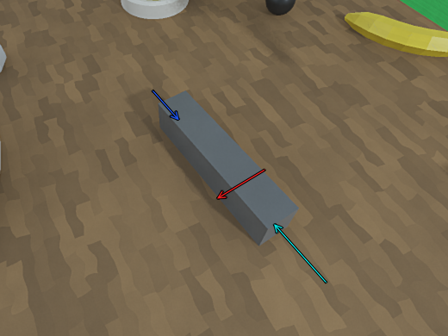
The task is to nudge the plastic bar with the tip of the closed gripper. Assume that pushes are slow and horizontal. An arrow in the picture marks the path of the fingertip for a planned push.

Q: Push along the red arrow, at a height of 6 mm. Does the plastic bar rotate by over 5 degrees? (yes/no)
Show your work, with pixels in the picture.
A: The push goes from (264, 170) to (218, 197).
In the picture, it goes mostly left.
The center of mass is at (219, 161). Projected to the push's height, it's at (217, 168).
The push's line passes below the center of mass.
Pushing left, below the center of mass, turns it clockwise.
Answer: yes
